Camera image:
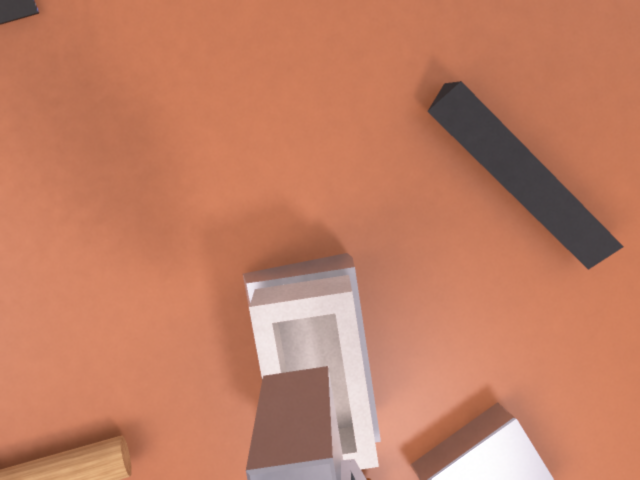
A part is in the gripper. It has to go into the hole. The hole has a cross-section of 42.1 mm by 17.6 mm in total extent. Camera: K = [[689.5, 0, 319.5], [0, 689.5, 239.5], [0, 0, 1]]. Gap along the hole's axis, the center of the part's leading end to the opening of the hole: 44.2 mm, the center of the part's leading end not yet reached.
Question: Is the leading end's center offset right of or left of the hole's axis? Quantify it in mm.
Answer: left, 1.3 mm
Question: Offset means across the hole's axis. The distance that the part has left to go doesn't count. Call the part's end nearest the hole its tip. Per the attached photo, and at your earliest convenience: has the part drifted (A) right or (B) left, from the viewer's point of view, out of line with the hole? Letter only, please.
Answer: B
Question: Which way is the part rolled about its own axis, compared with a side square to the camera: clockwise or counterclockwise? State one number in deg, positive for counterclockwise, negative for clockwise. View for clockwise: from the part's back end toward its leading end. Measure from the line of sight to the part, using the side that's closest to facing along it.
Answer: 10
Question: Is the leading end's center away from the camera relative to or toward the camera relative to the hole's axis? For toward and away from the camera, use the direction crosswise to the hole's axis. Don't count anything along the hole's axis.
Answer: toward
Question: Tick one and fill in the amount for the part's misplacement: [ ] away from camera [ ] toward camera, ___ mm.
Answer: Toward camera, 5.1 mm
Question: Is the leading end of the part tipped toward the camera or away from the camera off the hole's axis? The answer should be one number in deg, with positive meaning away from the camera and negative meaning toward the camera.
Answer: 0
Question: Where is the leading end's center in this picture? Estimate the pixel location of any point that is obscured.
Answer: x=309, y=451
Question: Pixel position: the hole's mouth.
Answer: x=315, y=389
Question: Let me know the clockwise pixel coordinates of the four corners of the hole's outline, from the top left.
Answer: x=271, y=322, x=335, y=313, x=357, y=452, x=296, y=461
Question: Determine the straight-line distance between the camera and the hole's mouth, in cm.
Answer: 19.8 cm
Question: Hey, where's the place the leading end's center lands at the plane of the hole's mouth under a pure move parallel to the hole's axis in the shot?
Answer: x=310, y=372
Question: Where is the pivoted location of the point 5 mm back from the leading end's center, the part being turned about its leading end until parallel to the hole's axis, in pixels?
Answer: x=309, y=463
